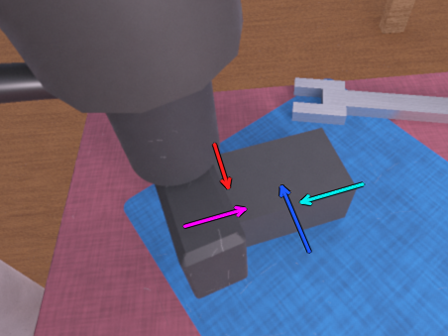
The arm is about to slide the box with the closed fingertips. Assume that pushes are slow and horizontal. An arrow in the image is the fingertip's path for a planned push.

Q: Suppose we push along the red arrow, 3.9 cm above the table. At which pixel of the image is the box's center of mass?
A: [276, 188]

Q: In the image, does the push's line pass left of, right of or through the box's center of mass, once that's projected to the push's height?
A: Left of it

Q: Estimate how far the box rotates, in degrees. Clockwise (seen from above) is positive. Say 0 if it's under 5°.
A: -26
